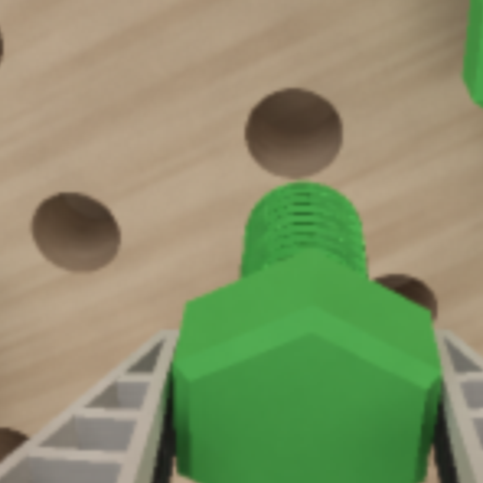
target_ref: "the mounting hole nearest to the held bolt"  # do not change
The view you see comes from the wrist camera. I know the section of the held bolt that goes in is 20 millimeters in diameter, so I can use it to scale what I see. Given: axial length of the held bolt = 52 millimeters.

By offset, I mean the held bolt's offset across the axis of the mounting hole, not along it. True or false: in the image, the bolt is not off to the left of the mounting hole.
True
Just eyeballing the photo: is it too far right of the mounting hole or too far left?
It's too far right.
